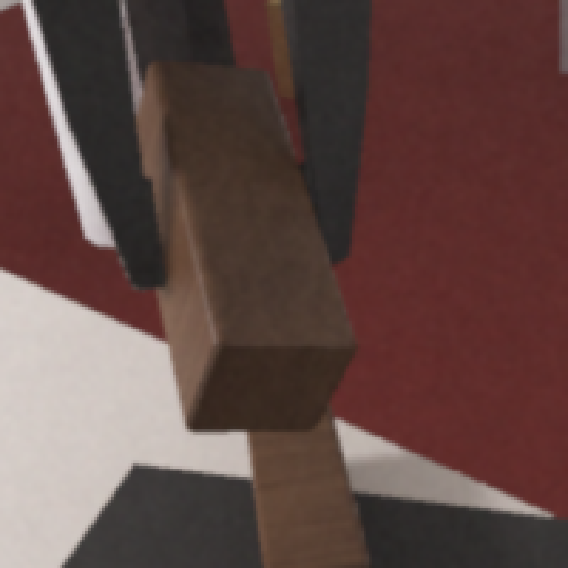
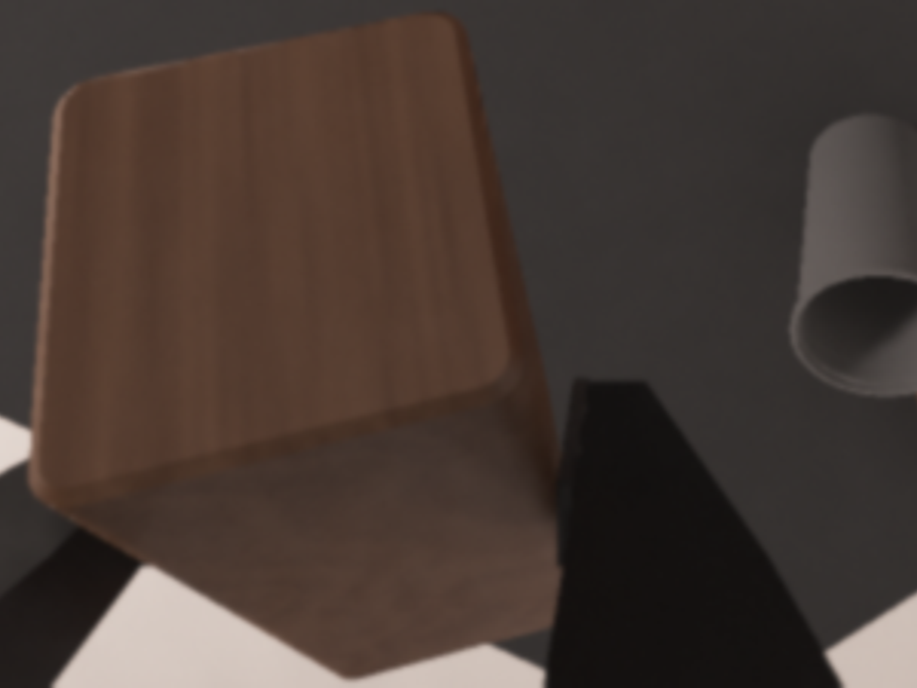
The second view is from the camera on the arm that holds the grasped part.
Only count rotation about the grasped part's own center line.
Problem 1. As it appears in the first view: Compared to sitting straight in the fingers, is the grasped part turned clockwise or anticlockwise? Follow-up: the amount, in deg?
13.6 deg clockwise
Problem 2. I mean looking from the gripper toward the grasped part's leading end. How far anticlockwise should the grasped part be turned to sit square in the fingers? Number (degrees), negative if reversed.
-13.6
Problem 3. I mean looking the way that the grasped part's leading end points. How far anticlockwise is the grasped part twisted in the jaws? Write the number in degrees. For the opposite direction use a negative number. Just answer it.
+13.6
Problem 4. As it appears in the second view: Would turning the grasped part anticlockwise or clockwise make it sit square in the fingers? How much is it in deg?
13.6 deg clockwise
